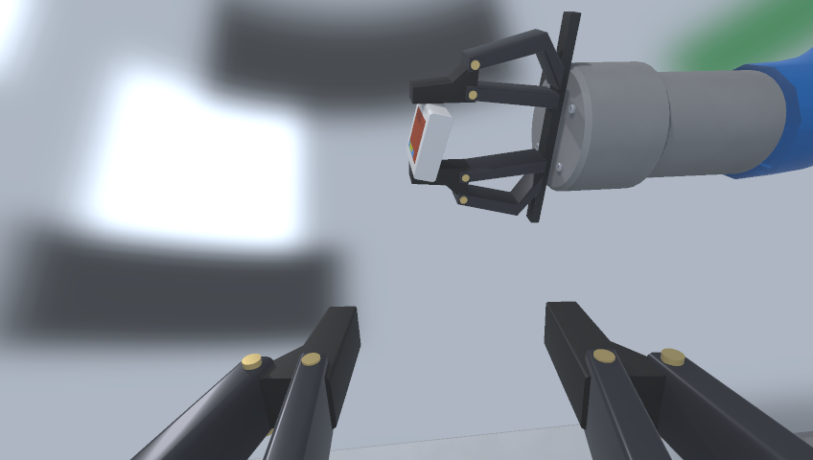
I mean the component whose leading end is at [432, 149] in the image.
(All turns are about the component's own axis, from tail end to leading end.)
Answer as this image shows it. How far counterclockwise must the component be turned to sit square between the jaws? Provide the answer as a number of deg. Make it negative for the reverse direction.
13
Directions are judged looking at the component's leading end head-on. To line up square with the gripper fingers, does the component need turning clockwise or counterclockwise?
Counterclockwise
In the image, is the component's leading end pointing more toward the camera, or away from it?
Toward
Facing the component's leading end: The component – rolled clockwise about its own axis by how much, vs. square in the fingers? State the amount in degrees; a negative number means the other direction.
13
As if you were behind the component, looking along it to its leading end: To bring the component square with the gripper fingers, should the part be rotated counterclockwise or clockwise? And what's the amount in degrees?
Clockwise, 13°
